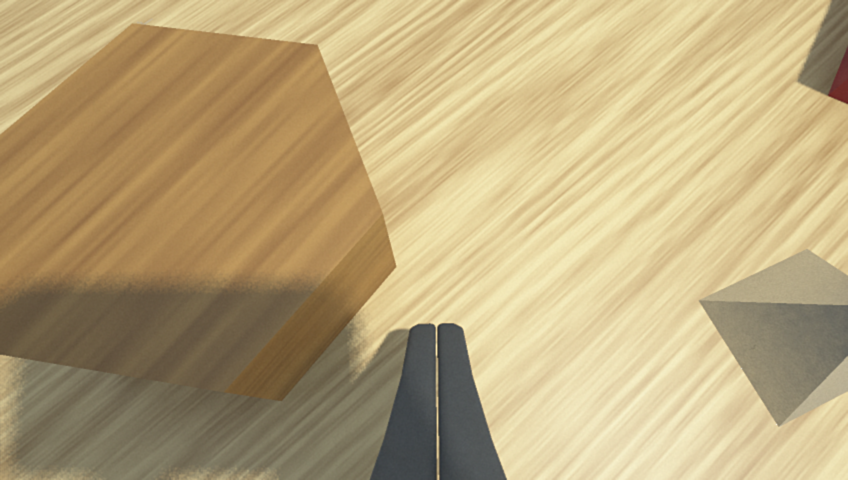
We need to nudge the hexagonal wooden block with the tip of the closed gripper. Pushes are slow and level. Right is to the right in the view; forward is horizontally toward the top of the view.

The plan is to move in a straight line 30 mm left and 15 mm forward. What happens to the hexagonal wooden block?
It slides along with almost no turn.

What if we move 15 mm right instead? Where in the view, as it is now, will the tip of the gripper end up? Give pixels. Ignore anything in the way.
(505, 329)

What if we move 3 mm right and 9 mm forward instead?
(449, 288)
